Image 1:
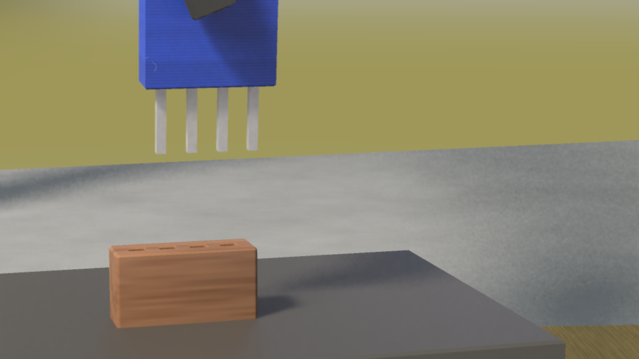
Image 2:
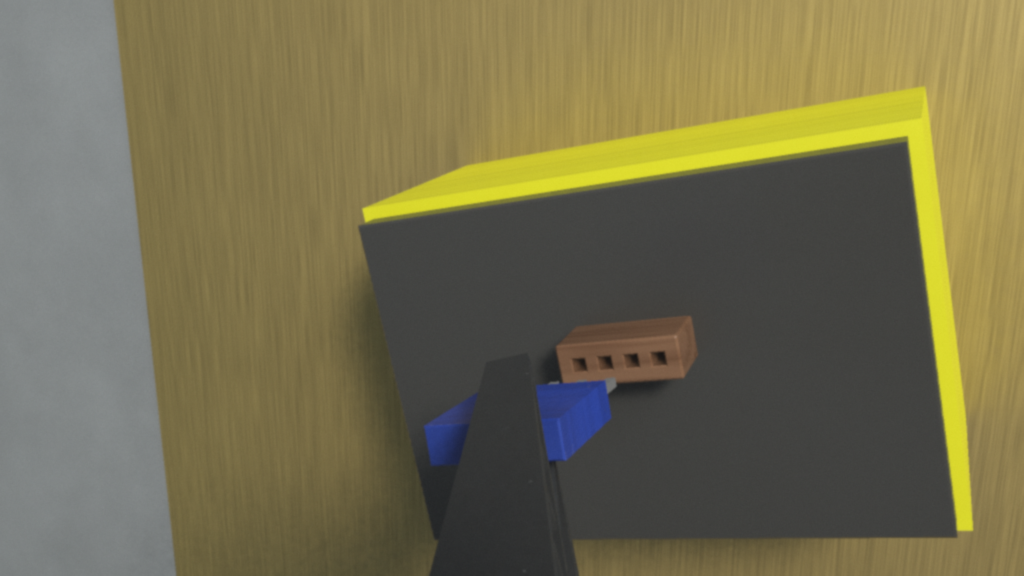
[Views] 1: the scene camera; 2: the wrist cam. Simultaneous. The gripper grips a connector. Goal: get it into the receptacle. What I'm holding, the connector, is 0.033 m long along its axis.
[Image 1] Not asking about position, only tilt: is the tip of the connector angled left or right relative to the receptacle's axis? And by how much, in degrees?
Left, 1°
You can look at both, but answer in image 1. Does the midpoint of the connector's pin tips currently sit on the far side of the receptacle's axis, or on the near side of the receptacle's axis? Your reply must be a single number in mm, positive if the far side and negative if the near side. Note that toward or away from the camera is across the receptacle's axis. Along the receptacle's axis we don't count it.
-1.2
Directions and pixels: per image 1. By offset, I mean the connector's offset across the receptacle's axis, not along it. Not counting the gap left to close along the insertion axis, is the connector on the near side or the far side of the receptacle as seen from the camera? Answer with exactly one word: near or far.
near
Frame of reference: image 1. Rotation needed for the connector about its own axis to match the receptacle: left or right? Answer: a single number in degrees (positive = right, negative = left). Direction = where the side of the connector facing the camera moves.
0
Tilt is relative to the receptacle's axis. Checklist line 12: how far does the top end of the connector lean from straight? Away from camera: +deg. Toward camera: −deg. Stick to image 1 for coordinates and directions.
-6°
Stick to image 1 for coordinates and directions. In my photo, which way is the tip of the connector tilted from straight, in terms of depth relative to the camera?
Away from the camera
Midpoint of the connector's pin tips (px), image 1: (206, 151)
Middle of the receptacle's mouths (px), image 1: (182, 246)
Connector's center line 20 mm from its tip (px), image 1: (208, 29)
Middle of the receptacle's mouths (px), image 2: (617, 362)
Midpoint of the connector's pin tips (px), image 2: (569, 385)
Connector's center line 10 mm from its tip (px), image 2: (548, 400)
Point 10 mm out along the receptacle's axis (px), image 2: (602, 381)
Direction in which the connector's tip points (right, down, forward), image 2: [0.39, -0.17, 0.91]
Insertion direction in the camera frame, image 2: [0.37, -0.27, 0.89]
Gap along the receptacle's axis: 16.1 mm
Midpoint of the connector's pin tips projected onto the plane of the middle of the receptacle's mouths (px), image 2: (596, 354)
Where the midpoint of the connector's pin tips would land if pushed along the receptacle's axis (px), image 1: (207, 247)
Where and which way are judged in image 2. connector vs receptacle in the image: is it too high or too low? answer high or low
high
